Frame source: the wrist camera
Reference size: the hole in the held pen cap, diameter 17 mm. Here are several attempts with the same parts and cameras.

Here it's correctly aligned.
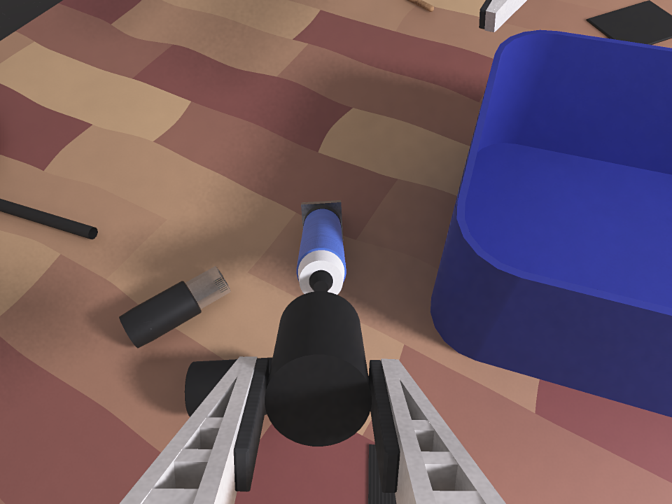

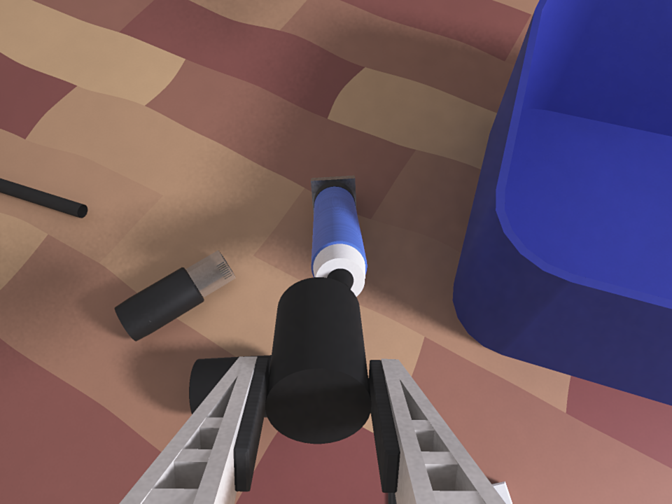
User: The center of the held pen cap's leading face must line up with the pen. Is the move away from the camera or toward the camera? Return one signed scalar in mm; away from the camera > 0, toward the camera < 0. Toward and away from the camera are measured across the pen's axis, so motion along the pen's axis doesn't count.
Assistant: 0.2
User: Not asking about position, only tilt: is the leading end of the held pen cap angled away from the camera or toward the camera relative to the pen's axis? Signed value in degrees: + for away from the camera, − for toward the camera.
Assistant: -7

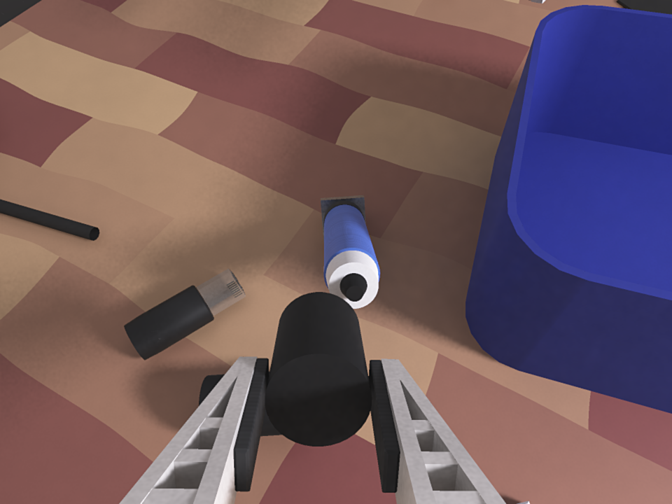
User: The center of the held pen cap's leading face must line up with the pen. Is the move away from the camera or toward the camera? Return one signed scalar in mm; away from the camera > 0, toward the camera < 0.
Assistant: -5.3
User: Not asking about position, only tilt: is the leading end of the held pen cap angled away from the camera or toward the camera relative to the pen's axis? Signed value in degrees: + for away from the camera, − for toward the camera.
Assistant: 1

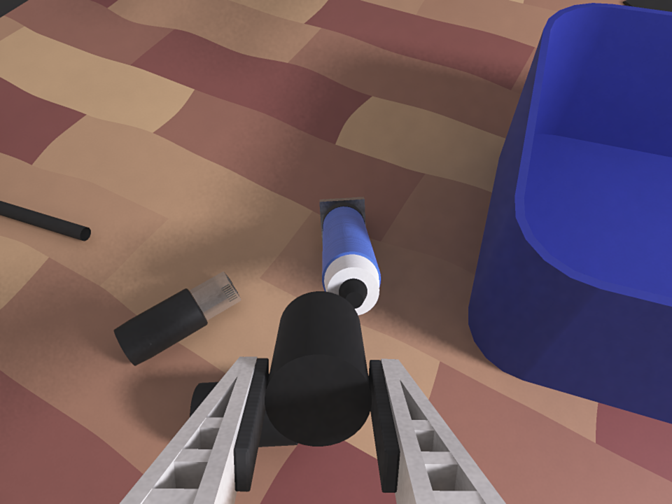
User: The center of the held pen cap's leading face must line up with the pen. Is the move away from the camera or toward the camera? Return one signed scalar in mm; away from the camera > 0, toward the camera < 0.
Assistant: -6.0
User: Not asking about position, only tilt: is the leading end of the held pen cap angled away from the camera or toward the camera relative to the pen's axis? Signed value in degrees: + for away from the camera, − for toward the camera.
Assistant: 0

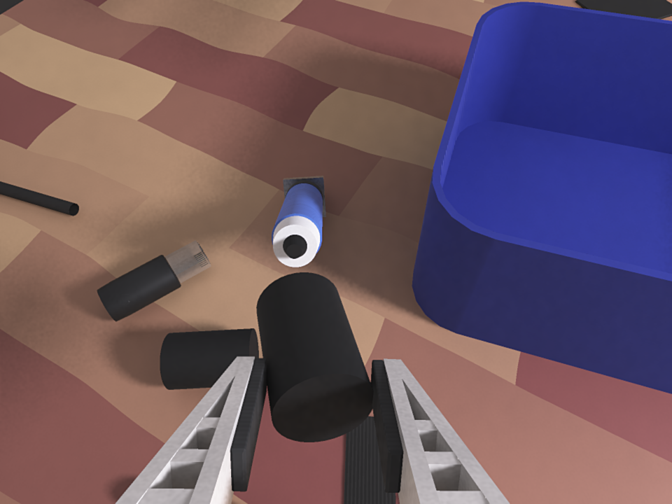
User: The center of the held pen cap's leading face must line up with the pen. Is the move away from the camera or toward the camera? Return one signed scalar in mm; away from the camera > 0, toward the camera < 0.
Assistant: -3.6
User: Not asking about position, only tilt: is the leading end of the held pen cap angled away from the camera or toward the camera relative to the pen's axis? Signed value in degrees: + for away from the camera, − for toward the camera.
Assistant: -16

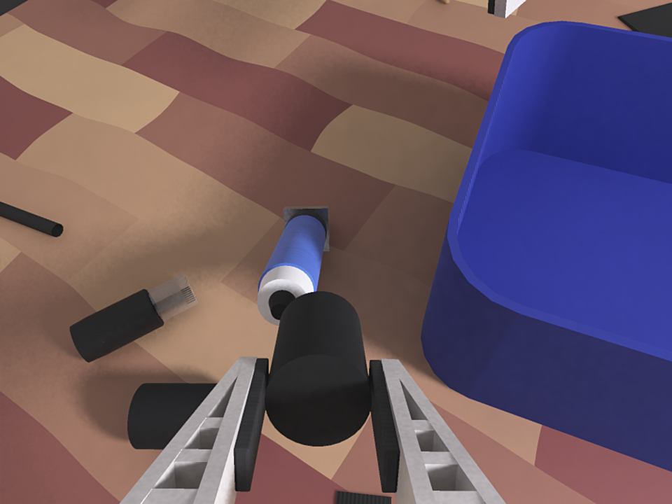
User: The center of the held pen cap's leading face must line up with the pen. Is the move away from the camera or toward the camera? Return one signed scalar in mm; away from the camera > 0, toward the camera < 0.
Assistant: -0.5

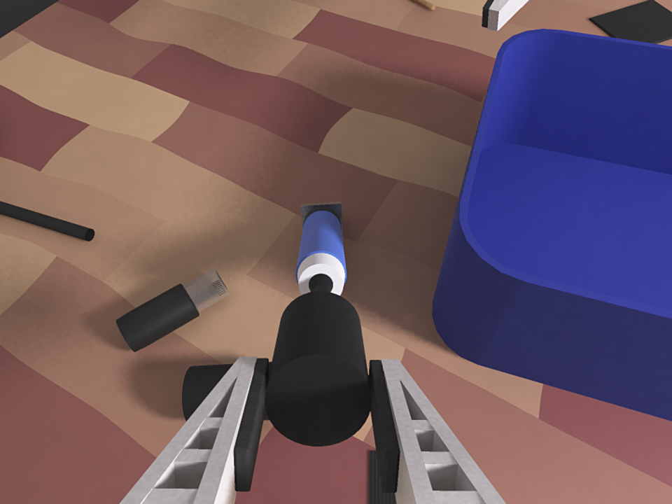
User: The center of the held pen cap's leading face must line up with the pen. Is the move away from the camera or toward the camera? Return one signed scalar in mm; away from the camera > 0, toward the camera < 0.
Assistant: 0.0
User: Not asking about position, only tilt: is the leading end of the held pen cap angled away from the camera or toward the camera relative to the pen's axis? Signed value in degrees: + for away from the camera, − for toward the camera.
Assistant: 0

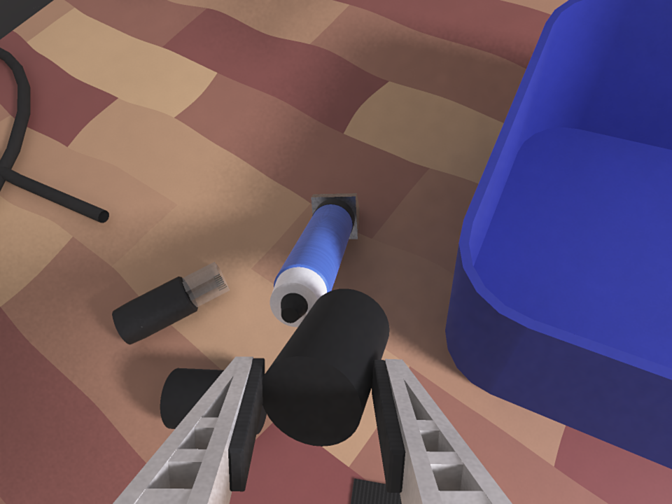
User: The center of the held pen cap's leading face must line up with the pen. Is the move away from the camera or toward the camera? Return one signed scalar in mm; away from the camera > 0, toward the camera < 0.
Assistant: 6.2
